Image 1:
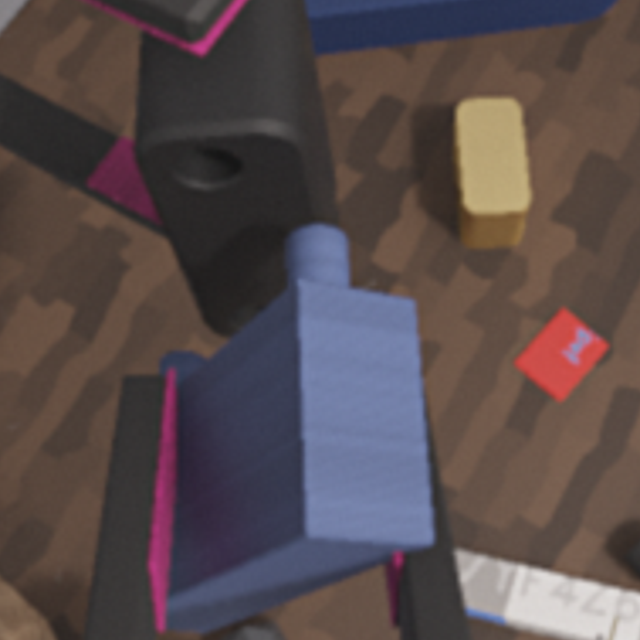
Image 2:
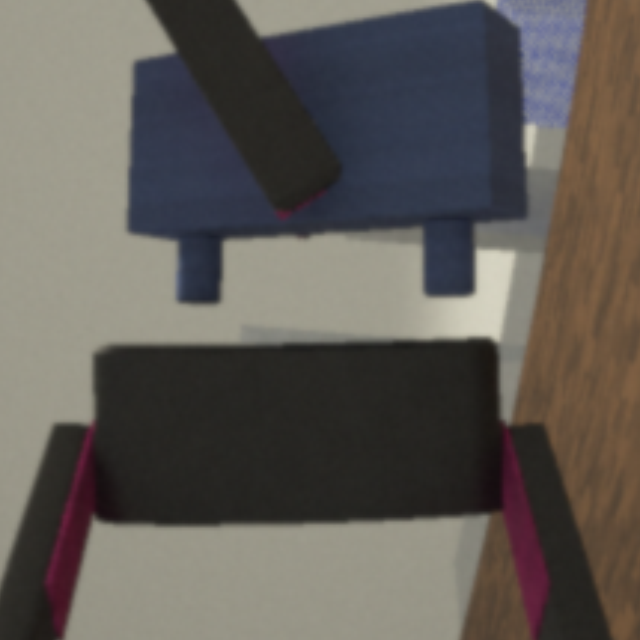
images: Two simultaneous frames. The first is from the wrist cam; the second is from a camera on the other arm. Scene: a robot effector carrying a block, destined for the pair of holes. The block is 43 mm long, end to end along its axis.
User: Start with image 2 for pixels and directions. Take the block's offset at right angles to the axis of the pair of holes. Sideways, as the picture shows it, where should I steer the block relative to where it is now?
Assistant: Further left

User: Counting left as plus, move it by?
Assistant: 3.5 mm

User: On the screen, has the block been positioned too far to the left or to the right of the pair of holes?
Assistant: It has been positioned too far to the right.

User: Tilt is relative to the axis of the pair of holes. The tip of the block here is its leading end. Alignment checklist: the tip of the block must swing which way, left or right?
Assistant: right
